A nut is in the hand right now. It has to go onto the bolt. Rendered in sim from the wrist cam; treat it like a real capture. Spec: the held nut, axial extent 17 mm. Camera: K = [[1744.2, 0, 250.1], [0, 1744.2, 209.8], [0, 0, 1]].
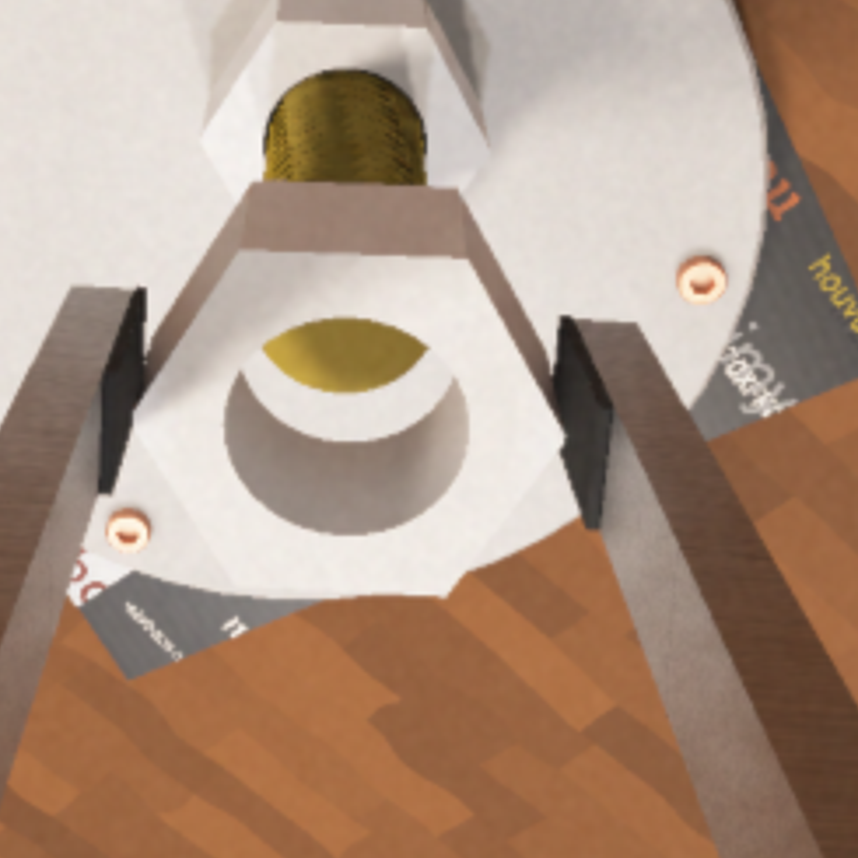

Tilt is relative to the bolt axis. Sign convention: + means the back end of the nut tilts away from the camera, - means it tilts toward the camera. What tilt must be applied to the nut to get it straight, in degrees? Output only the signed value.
+2

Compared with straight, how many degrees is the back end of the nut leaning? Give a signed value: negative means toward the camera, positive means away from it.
-2°

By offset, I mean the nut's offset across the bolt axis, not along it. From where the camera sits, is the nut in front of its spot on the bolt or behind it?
in front

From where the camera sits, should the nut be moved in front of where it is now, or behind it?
behind
